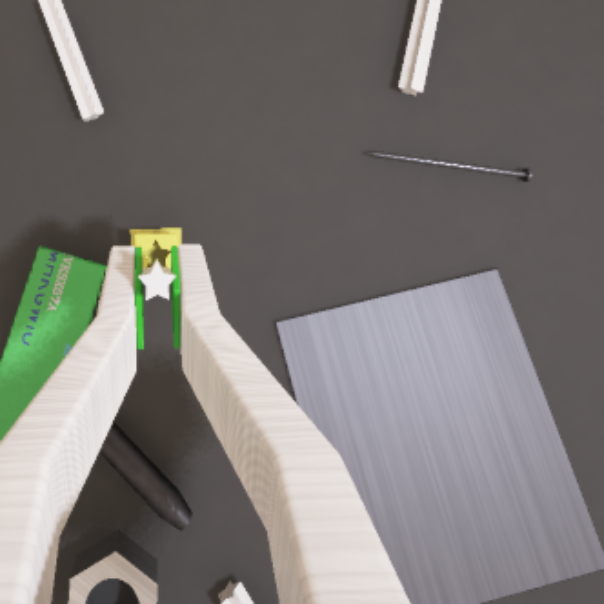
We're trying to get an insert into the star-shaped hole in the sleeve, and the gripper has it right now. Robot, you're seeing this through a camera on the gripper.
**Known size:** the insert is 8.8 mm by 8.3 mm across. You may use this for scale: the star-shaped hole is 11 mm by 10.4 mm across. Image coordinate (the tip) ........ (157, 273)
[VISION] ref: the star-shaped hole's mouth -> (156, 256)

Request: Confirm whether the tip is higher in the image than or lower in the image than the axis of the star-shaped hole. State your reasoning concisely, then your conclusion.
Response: Tip at (157, 273), star-shaped hole at (156, 256)
Gap along the axis ≈ 8.3 mm
Pushed straight in, it lands at (157, 272)
Its miss has a component of 15.6 px down in the image
Scale that way ≈ 3.11 px/mm
Offset = 15.6 / 3.11 = 5.0 mm
Final answer: lower

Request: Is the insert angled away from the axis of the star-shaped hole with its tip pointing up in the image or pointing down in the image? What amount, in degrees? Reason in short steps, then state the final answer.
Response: Tip at (157, 273)
50 mm back along its center line: (157, 282)
If it were straight, that would be at (157, 282)
The difference has a component of 0.0 px up in the image
At about 4.51 px/mm, that's 0.0 / 4.51 = 0.0 mm
Its tail end leans asin(0.0 / 50) = 0° that way
Final answer: 0°

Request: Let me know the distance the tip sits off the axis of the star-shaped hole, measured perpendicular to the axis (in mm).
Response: 5.0 mm
